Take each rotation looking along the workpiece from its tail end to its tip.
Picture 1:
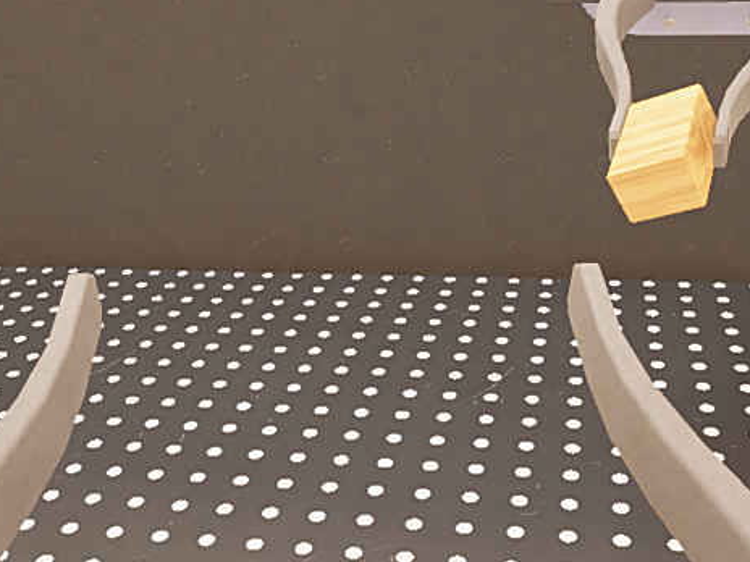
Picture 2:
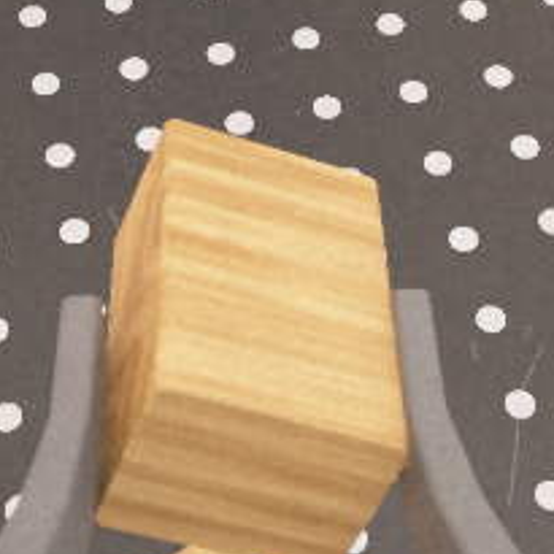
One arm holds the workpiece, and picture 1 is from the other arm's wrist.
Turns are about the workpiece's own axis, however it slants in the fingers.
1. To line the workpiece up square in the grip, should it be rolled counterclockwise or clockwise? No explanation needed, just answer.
Counterclockwise

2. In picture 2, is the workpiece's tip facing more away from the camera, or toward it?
Away
